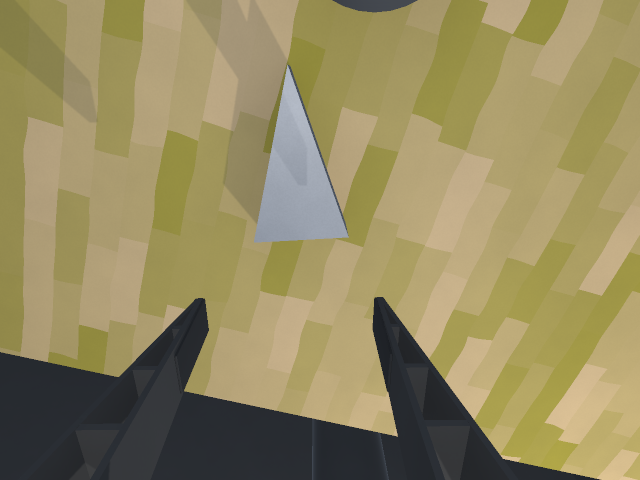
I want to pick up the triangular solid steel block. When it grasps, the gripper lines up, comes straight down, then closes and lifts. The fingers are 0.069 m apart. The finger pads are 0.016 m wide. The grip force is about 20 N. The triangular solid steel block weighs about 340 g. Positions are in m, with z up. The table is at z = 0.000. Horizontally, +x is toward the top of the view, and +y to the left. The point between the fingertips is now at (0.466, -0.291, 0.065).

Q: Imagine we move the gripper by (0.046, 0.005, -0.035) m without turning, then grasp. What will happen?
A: The fingers miss it, and close on air.

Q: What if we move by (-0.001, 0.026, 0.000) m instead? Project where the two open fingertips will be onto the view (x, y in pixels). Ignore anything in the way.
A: (144, 318) and (310, 316)

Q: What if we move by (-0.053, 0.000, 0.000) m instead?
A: (218, 411) and (367, 409)

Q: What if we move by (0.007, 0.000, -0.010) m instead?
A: (211, 288) and (370, 287)

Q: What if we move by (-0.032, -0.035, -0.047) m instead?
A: (296, 316) and (420, 315)

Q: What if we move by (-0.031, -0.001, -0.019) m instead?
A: (226, 346) and (367, 345)

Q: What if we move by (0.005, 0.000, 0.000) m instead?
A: (205, 304) and (373, 303)

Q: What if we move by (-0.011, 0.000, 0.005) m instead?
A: (207, 343) and (373, 342)
